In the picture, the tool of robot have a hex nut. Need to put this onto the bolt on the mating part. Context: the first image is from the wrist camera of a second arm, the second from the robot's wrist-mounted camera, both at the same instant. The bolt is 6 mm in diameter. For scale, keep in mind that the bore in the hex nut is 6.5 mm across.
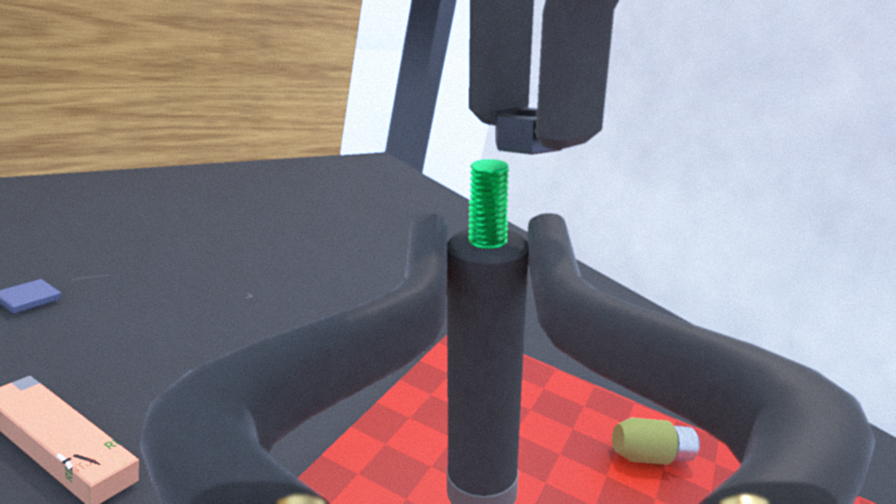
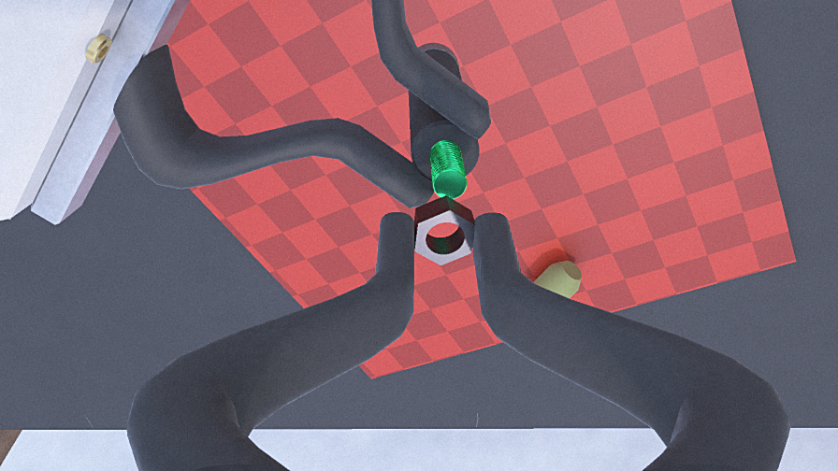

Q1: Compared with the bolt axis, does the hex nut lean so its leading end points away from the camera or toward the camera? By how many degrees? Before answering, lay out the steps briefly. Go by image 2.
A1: Leading end at (441, 221)
10 mm back along its center line: (449, 256)
If it were straight, that would be at (445, 254)
The difference has a component of 2.8 px away from the camera
At about 5.22 px/mm, that's 2.8 / 5.22 = 0.5 mm
Its tail end leans asin(0.5 / 10) = 3° that way, so its leading end points toward the camera
Answer: toward, 3°

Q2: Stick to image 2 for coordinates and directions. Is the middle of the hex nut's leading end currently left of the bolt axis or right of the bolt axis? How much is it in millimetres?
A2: left, 2.3 mm

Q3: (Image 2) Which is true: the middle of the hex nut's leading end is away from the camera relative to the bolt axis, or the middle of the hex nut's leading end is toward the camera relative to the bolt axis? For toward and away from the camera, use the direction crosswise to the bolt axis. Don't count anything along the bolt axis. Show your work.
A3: Image 2: leading end at (441, 221), bolt at (450, 185)
Image 1: leading end at (528, 147), bolt at (489, 164)
Let g be the gap along the axis, d the offset away from image 2's camera, and s the offset to the right in image 2
s ≈ -2.3 mm
In image 2 it looks 6.0 mm out along the axis: 0.47 g + 0.88 d + 0.02 s = 6.0
In image 1 it looks 2.6 mm out along the axis: 0.95 g + 0.23 d + 0.21 s = 2.6
Solving: g = 1.8 mm, d = 5.9 mm
Answer: away

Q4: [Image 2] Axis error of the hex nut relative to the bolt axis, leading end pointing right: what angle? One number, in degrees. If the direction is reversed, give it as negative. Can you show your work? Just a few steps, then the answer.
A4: Leading end at (441, 221)
10 mm back along its center line: (449, 256)
If it were straight, that would be at (445, 254)
The difference has a component of 3.8 px right
At about 6.29 px/mm, that's 3.8 / 6.29 = 0.6 mm
Its tail end leans asin(0.6 / 10) = 3° that way, so its leading end points left
Answer: -3
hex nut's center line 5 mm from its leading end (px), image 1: (529, 113)
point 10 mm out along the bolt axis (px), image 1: (491, 96)
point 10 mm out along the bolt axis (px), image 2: (454, 214)
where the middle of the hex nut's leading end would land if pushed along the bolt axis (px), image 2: (440, 216)
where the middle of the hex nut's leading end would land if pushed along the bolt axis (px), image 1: (527, 159)
